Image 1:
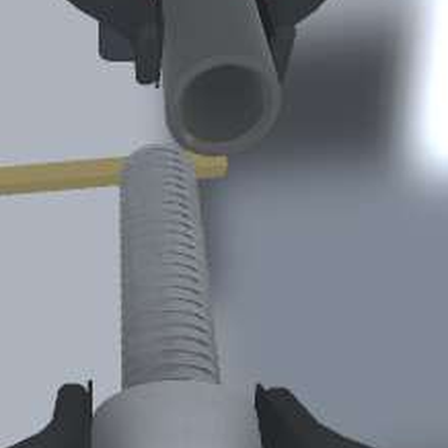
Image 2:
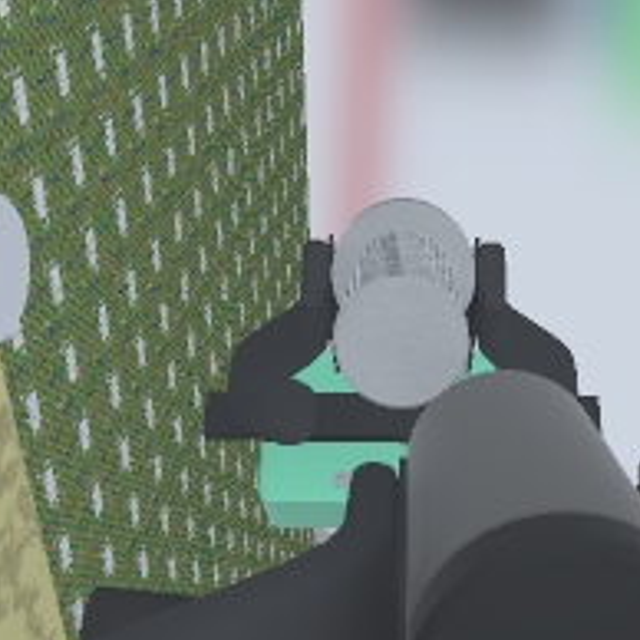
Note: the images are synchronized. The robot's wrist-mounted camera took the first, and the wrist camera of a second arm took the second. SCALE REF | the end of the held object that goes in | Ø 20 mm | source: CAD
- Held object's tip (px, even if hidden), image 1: [157, 173]
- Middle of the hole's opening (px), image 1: [222, 109]
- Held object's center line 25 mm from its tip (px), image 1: [161, 241]
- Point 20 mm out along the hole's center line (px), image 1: [231, 161]
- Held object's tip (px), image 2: [401, 343]
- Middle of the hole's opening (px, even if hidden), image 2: [502, 464]
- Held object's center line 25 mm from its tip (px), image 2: [402, 313]
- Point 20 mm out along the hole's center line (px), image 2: [491, 424]
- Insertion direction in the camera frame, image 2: [0.00, 0.26, -0.97]
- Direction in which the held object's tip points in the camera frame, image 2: [0.00, 0.26, -0.97]
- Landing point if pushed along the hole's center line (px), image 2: [401, 349]
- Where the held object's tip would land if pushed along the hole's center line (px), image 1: [156, 164]

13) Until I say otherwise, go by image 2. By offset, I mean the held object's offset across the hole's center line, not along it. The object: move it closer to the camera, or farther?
Farther
